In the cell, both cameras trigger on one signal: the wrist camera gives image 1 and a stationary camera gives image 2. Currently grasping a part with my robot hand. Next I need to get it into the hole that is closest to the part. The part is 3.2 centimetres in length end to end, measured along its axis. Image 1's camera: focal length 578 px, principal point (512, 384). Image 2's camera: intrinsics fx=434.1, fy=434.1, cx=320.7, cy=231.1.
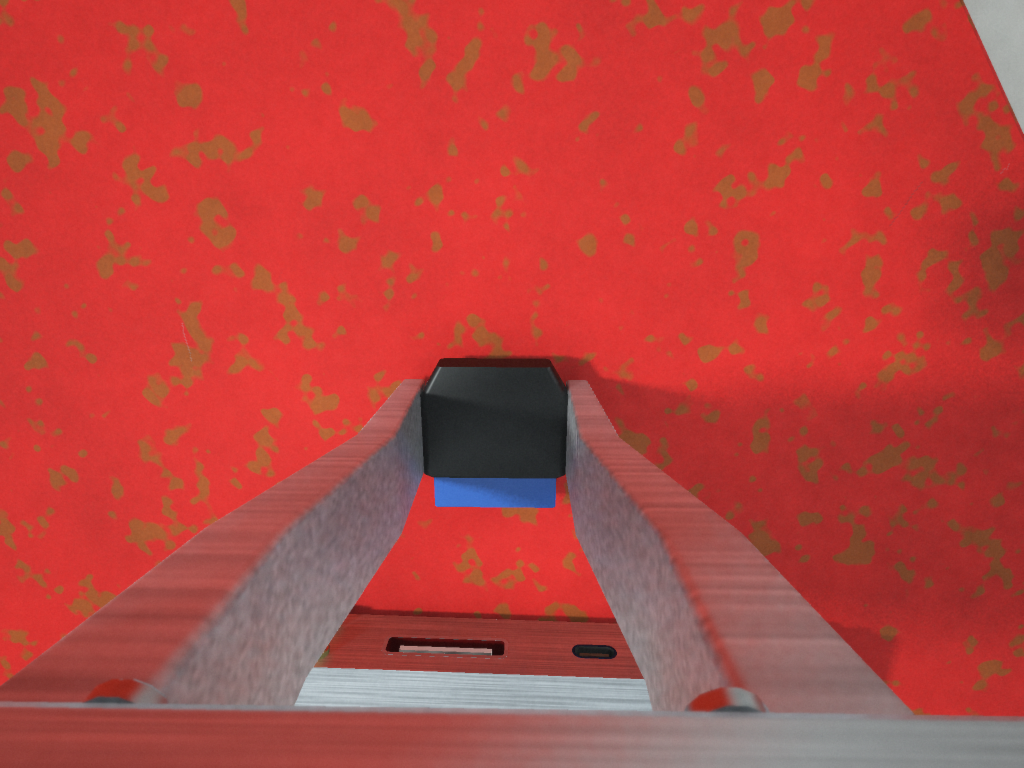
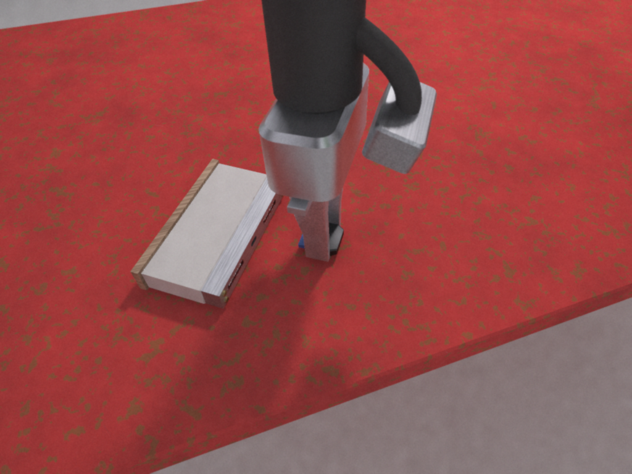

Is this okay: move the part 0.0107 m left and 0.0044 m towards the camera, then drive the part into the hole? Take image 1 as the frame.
Yes. It's already straight, so go ahead.
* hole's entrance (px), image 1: (445, 646)
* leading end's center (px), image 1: (495, 502)
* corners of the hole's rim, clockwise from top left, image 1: (389, 636), (504, 641), (504, 656), (384, 651)
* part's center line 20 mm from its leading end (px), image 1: (494, 417)
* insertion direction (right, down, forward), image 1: [-0.03, 0.96, 0.27]
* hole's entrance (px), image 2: (269, 211)
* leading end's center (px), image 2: (303, 233)
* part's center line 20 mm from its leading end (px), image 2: (326, 238)
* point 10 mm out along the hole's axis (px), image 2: (280, 214)
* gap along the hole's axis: 0.0335 m
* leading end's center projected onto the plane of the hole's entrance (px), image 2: (265, 224)
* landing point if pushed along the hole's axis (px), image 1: (492, 632)

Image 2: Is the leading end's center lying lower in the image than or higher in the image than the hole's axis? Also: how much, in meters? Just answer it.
0.0113 m lower
